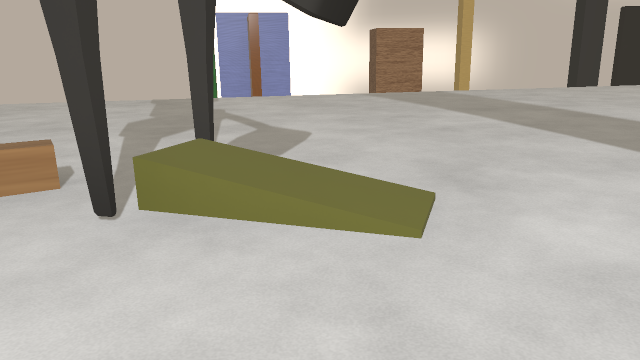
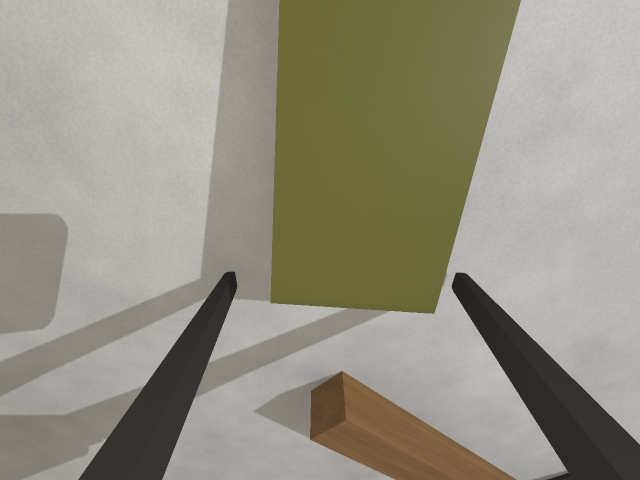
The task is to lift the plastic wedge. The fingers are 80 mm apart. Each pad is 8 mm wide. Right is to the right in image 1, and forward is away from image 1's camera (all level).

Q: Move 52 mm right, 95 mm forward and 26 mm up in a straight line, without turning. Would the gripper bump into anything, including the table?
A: Yes
